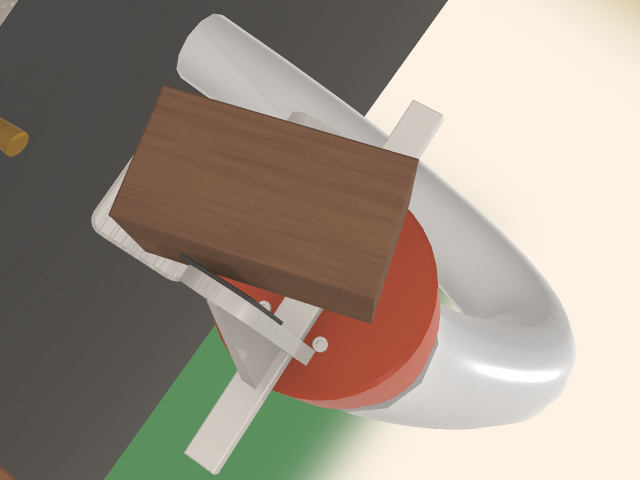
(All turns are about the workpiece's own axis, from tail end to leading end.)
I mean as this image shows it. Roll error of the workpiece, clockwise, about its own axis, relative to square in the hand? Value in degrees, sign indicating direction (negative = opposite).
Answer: -15
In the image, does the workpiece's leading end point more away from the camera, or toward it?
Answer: toward
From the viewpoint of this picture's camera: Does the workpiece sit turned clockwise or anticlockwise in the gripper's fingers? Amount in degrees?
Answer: 15° anticlockwise
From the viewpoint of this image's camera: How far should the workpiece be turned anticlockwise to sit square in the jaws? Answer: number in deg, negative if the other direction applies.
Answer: -15
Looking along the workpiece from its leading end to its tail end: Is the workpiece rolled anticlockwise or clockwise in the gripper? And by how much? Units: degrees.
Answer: 15° anticlockwise
